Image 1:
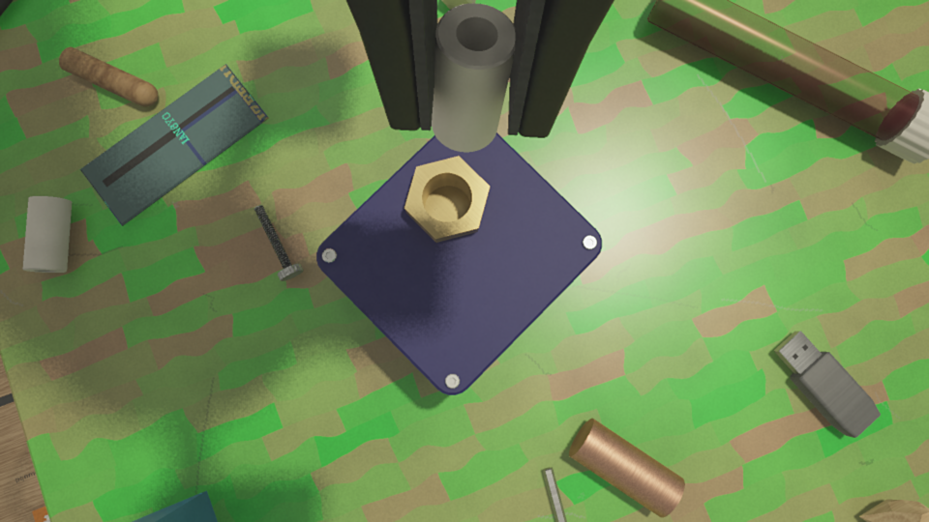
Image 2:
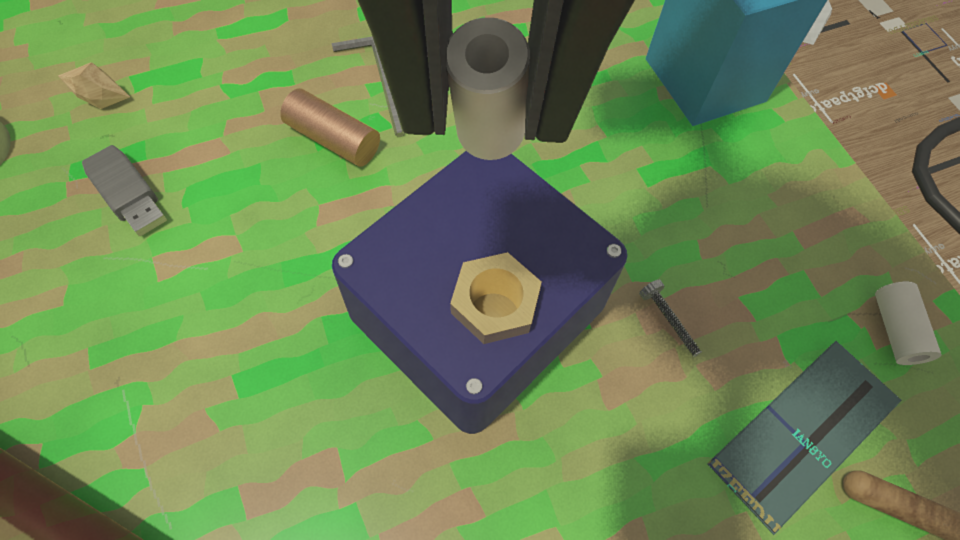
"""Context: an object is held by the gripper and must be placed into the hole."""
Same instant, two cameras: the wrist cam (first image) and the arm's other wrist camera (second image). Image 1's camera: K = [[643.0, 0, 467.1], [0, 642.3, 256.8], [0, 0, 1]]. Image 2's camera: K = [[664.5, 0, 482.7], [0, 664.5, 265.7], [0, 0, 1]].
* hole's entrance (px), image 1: (447, 197)
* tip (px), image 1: (464, 122)
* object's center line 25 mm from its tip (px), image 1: (475, 44)
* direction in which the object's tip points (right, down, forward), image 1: [-0.08, 0.36, 0.93]
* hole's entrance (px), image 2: (496, 292)
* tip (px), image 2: (490, 127)
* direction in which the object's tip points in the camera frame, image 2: [0.03, 0.24, 0.97]
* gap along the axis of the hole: 77 mm
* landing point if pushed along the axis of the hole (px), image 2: (480, 289)
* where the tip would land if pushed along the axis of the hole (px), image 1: (462, 200)

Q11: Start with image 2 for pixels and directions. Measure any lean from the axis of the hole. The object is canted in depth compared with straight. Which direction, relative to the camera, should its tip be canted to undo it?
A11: Toward the camera

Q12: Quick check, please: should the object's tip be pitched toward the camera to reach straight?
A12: Yes

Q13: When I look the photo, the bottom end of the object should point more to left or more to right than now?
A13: left

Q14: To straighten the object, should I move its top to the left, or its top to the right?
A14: Top to the right

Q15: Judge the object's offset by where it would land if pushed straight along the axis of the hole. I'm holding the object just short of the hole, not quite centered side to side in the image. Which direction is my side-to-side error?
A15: Leftward.

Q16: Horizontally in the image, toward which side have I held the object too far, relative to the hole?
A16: The left.

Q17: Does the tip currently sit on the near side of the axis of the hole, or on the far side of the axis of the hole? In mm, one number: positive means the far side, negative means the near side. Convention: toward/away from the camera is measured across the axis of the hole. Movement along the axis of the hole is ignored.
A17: 1
